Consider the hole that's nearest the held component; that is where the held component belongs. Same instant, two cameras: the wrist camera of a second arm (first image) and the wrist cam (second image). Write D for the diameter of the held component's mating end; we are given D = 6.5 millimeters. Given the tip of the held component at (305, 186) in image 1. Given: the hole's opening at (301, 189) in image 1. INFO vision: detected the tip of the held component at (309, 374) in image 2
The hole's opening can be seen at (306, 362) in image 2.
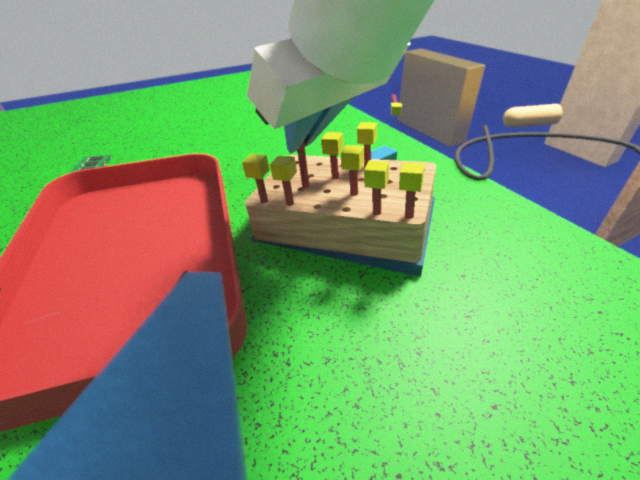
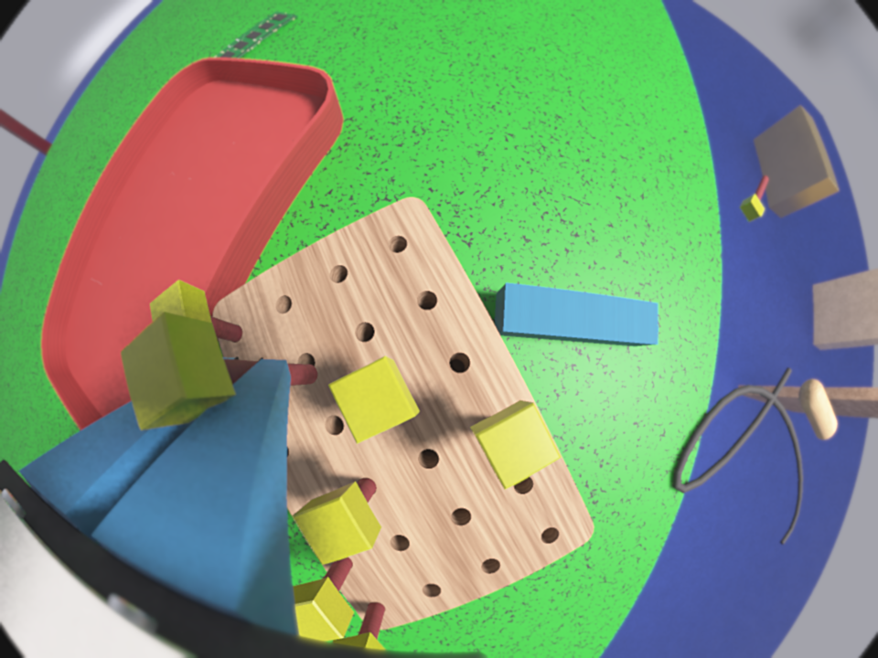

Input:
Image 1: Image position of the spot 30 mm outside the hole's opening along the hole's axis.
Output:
(295, 155)

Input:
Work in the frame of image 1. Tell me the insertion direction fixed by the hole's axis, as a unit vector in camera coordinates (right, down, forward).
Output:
[0.10, 0.78, 0.62]

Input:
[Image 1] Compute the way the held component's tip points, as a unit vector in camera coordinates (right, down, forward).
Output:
[0.09, 0.75, 0.65]

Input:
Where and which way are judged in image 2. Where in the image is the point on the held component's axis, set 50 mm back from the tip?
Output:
(207, 374)

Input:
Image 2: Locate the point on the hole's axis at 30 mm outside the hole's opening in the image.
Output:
(260, 353)

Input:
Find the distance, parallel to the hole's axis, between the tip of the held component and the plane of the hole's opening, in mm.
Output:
2.7 mm

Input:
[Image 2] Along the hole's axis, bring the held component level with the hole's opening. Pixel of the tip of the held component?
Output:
(312, 374)

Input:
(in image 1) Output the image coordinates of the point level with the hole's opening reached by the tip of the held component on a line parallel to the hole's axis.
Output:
(306, 189)

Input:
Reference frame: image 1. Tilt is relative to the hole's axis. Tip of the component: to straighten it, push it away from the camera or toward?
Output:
Toward

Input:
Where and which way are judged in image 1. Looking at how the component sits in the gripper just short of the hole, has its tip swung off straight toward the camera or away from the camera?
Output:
Its tip has swung 2.9° away from the camera.

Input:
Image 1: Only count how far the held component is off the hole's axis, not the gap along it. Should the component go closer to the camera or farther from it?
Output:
Farther

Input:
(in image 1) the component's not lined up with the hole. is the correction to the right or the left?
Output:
to the left

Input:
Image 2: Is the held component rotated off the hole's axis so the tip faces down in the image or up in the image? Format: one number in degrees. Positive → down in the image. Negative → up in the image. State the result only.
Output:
-2.8

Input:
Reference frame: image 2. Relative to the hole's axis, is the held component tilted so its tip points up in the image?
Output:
yes
